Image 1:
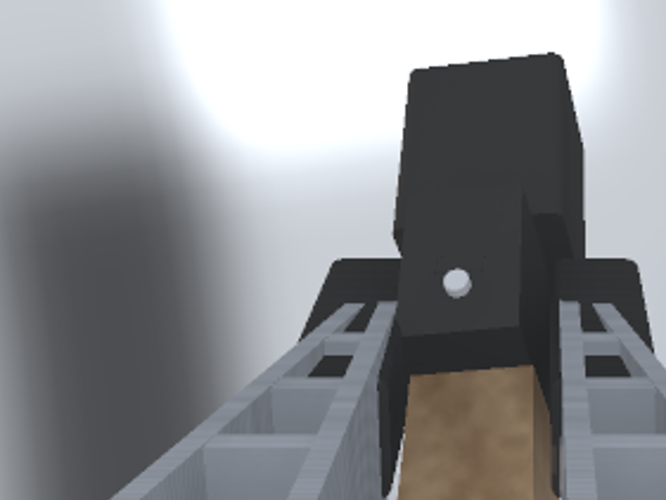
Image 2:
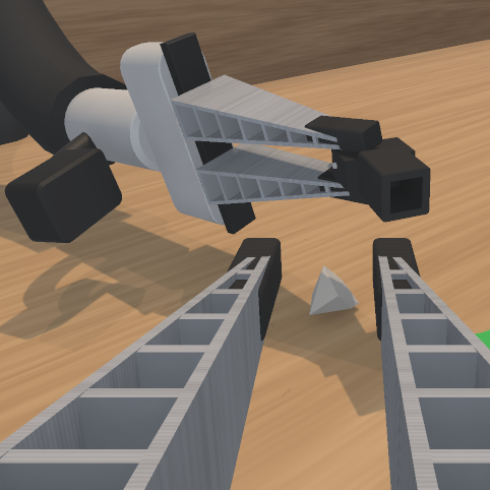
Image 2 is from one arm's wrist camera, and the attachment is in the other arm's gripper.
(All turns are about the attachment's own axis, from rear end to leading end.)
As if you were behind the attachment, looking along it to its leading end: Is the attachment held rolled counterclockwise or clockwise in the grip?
counterclockwise

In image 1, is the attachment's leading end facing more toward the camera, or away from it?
away

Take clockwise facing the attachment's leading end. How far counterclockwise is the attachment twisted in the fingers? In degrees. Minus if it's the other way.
-10
